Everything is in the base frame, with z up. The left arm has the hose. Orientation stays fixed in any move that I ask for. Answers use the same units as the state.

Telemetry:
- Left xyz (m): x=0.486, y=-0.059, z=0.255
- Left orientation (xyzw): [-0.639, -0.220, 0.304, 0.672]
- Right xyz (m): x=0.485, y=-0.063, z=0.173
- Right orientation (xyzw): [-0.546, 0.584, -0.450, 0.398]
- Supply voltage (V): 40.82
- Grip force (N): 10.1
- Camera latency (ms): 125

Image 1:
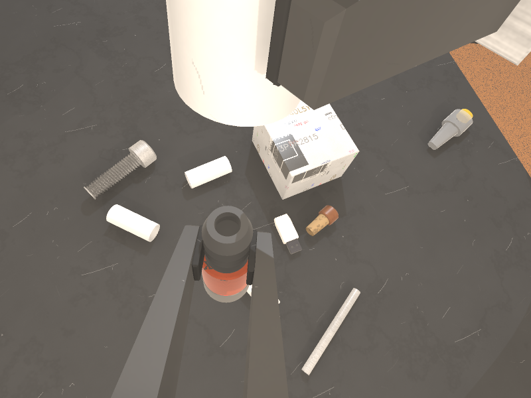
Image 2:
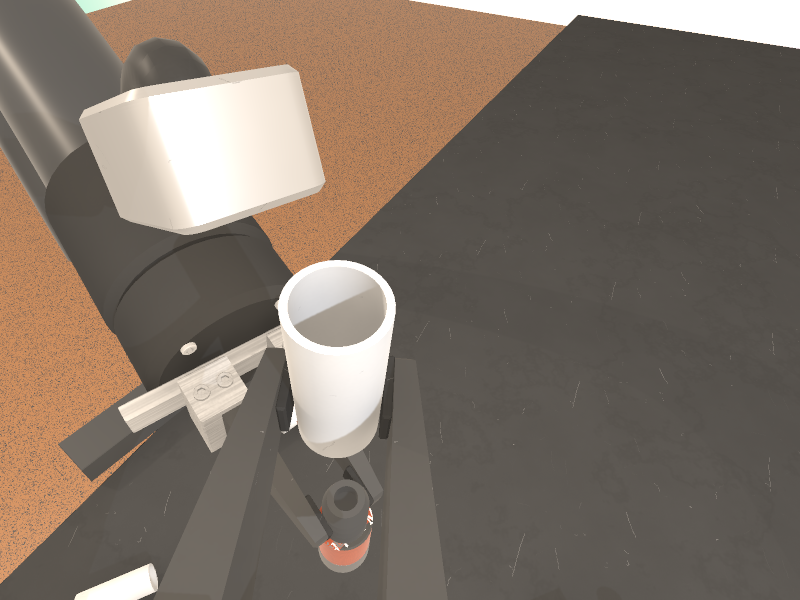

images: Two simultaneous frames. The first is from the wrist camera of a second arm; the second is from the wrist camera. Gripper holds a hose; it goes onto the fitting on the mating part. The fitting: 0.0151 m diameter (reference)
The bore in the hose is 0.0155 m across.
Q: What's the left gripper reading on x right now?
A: 0.486 m

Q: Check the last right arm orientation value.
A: [-0.546, 0.584, -0.450, 0.398]
